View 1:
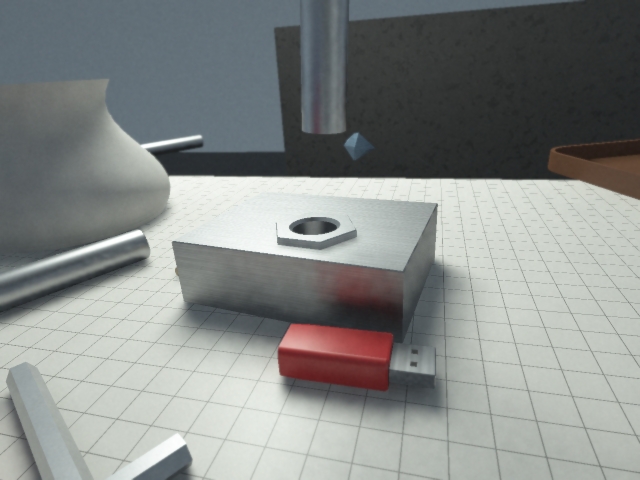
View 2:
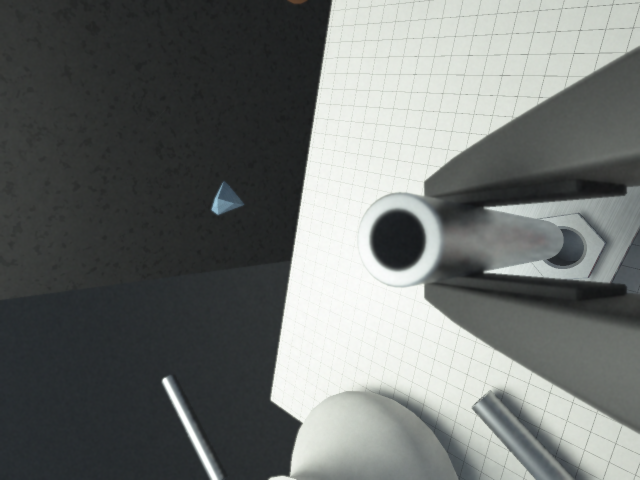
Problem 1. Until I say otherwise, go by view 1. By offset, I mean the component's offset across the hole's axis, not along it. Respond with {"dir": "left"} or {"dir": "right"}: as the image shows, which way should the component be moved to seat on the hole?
{"dir": "left"}
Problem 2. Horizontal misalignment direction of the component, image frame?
right
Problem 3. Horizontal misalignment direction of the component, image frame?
right
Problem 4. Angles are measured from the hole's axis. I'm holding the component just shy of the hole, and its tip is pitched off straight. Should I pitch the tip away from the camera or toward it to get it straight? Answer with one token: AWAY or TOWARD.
TOWARD
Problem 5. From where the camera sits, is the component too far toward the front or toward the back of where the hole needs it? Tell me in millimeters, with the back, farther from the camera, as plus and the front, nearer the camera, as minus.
+1 mm
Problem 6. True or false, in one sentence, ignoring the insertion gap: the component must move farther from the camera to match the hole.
False, it must not move farther from the camera.
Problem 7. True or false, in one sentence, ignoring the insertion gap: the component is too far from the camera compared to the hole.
True, it is too far from the camera.
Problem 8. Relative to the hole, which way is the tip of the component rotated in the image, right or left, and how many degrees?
Left, 3.1 degrees
